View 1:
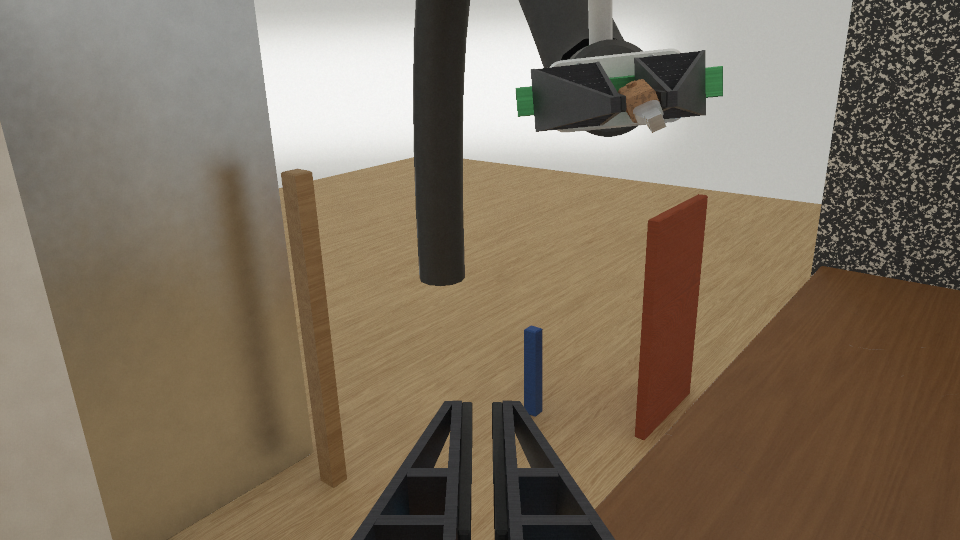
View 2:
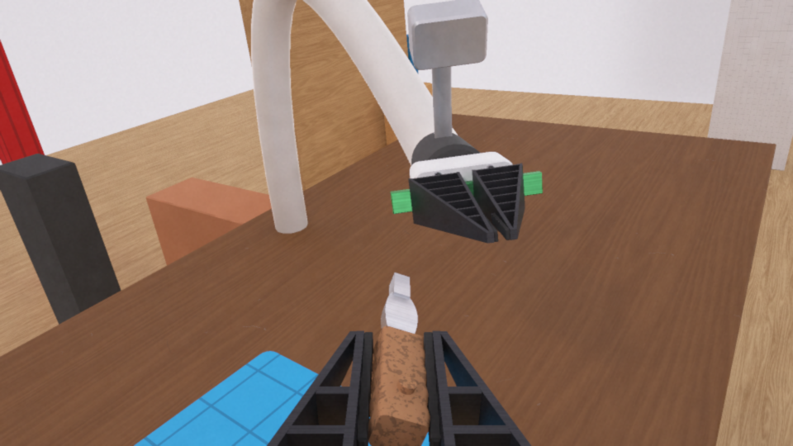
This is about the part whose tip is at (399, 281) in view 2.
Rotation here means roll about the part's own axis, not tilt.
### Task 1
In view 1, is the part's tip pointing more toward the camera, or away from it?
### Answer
Toward
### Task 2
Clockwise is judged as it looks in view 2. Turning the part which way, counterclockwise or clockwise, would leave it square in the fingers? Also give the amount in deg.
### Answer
19° counterclockwise
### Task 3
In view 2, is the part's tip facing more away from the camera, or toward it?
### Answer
Away
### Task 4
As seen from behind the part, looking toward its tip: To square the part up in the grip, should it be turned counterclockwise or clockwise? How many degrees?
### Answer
19° counterclockwise
